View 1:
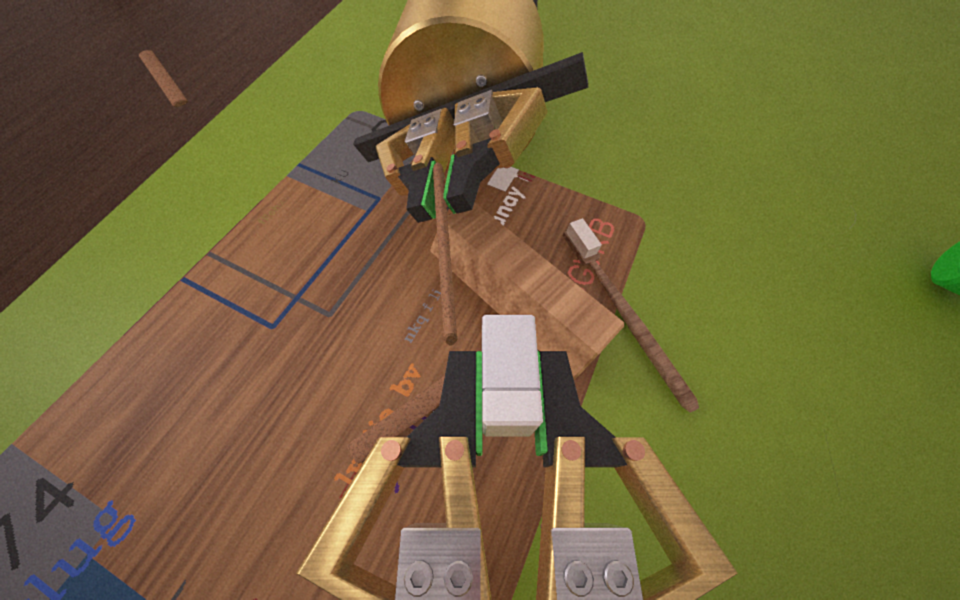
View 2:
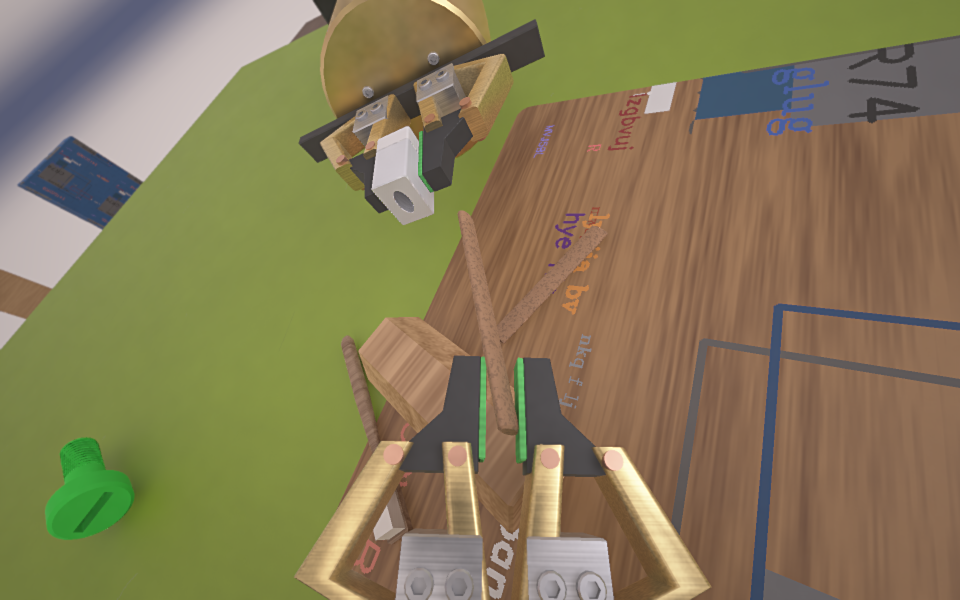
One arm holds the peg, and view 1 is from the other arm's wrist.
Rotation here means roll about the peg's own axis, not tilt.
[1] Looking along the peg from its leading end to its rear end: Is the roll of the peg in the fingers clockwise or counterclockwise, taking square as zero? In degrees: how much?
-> clockwise, 27°

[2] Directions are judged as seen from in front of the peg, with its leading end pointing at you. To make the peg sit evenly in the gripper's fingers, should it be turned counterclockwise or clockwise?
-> counterclockwise

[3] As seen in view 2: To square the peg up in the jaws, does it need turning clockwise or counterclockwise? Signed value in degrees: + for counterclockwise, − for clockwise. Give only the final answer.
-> -27

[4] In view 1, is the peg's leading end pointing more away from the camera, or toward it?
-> toward

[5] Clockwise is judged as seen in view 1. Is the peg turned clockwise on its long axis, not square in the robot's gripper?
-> yes
